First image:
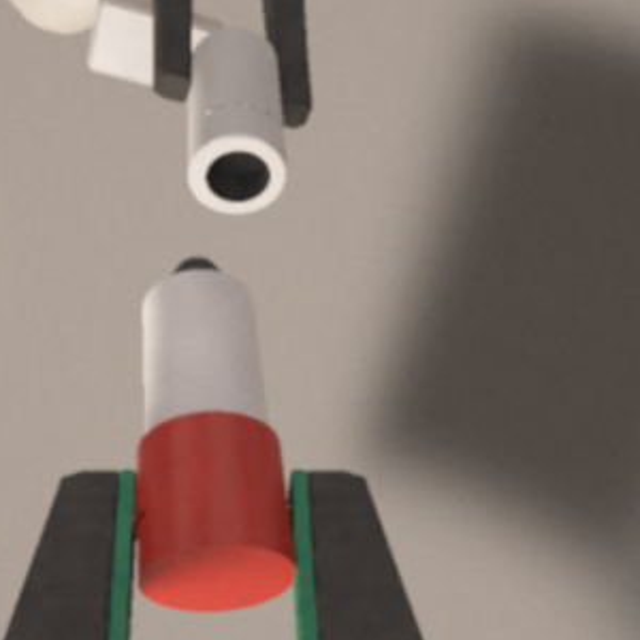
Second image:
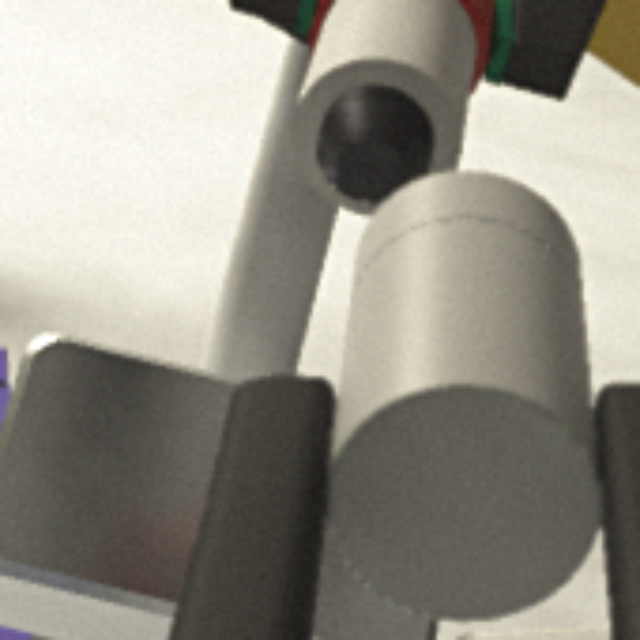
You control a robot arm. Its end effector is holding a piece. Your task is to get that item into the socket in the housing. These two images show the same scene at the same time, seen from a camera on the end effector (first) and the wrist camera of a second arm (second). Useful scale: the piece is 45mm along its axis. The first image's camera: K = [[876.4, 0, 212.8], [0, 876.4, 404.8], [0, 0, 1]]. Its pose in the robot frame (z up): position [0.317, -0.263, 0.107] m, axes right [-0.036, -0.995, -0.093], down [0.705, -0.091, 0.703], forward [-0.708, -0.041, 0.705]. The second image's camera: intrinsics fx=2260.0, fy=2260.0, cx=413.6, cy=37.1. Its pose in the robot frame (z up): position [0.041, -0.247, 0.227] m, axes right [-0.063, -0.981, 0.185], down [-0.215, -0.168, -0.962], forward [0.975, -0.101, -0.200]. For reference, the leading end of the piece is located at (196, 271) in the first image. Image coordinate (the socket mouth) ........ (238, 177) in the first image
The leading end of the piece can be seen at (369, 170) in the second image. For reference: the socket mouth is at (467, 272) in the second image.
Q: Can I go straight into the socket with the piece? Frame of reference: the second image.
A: No. Tilt the piece's back end 3° left, pivoting on its tip. Shift the piece 7.9 mm right and 5.0 mm closer to the camera. Then push it straight in.
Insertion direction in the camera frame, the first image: [-0.01, -0.81, 0.58]
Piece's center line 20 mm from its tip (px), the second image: (390, 82)
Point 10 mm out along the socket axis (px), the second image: (468, 211)
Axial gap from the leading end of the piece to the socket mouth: 27.3 mm
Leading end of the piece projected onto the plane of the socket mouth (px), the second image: (351, 328)
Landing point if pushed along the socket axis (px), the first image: (196, 143)

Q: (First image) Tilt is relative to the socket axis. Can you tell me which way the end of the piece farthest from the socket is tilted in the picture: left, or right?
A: Right

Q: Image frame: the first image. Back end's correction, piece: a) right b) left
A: b
